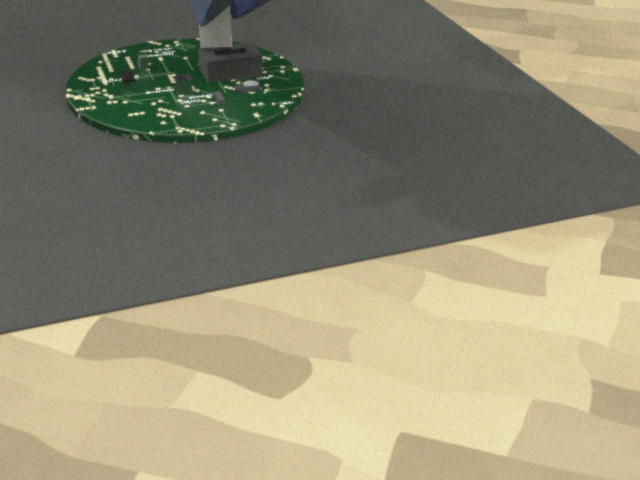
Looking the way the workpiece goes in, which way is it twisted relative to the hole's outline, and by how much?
Clockwise, 14°
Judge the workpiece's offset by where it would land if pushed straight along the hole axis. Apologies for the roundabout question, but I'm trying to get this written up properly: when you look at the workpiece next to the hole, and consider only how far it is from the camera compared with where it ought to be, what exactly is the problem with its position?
It's too far from the camera
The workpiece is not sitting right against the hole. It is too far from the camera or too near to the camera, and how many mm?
Too far from the camera, by 2.8 mm.
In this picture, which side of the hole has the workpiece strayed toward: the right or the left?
It has strayed toward the left.
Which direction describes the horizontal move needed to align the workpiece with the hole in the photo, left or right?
Right
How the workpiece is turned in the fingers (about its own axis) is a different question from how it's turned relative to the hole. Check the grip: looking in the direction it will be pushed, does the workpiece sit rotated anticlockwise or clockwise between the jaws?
It sits rotated clockwise between the jaws.
